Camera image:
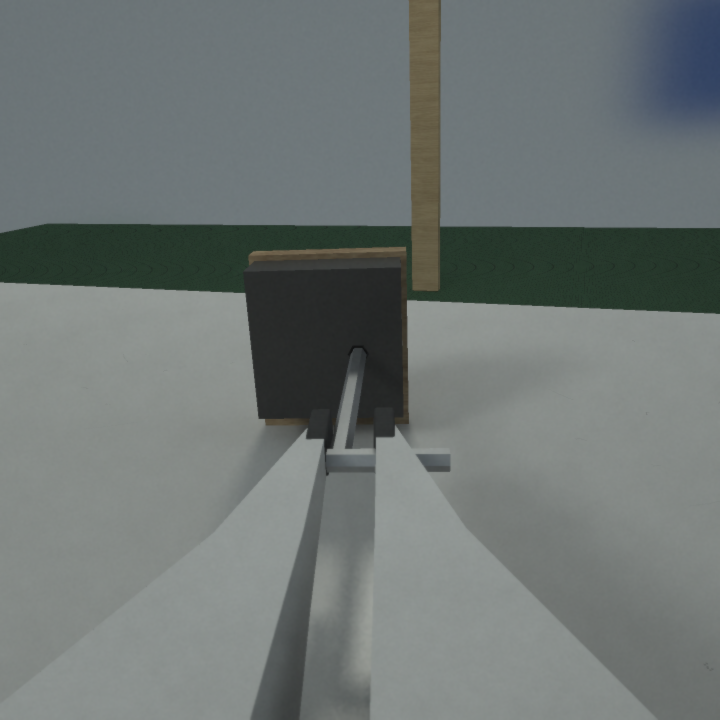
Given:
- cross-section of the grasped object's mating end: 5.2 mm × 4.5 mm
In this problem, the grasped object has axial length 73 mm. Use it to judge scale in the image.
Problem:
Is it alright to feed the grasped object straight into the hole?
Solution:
Yes. It's lined up and straight, so guide it straight in.
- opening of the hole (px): (358,354)
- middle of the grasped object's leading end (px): (358,354)
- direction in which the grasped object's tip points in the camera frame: [0.06, -0.35, 0.94]
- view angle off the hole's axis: 20.1°
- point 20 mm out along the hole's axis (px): (354,376)
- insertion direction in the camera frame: [0.06, -0.35, 0.94]
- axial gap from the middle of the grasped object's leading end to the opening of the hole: 0.2 mm
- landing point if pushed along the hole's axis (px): (358,354)
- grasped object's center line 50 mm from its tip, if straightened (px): (346,421)
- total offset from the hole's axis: 0.1 mm
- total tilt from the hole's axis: 0.1°
